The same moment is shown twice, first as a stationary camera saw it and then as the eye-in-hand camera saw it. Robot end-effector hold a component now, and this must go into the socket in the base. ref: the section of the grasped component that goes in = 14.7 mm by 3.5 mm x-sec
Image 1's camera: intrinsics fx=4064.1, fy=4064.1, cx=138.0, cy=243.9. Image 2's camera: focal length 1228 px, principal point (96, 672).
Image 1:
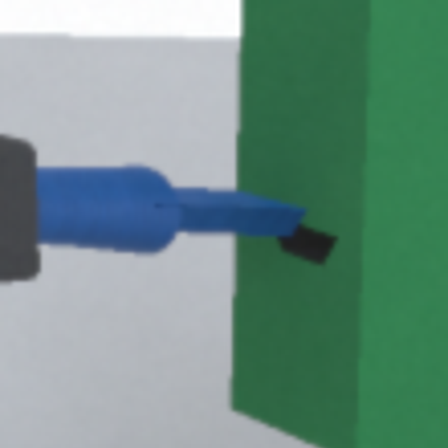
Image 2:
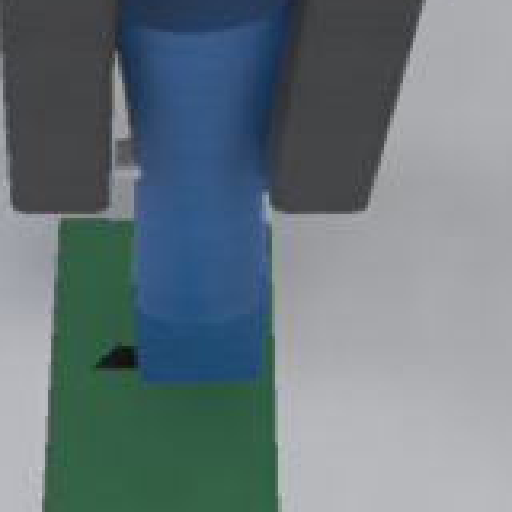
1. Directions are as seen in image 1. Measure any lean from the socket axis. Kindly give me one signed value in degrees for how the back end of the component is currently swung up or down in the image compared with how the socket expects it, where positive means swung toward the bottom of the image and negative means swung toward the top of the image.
-5.6°

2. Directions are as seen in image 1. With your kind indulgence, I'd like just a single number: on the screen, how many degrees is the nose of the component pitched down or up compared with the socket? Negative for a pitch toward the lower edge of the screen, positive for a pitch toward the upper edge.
-5.6°

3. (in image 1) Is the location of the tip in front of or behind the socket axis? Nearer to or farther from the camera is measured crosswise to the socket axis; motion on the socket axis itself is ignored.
Behind

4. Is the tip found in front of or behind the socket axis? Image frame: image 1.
Behind

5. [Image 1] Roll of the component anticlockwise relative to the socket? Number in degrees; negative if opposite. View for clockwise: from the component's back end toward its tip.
1.1

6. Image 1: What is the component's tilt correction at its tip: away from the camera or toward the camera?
The tip needs 5.2° toward the camera.
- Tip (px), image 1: (271, 214)
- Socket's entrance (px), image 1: (302, 242)
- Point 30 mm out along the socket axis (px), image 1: (59, 262)
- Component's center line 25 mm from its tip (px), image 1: (80, 207)
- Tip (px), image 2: (198, 368)
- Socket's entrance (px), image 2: (152, 357)
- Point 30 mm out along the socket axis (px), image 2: (163, 171)
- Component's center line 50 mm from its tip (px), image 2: (199, 56)
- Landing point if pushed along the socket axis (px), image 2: (198, 372)
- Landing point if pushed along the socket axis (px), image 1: (277, 214)

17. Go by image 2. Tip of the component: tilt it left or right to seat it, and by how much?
Left by 3.4°

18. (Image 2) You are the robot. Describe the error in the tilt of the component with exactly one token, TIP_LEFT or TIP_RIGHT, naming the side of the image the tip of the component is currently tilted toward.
TIP_RIGHT

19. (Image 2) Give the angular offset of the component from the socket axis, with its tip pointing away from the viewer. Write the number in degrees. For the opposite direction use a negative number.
6.9

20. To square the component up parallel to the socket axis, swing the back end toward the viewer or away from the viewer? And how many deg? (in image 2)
Away, 6.9°
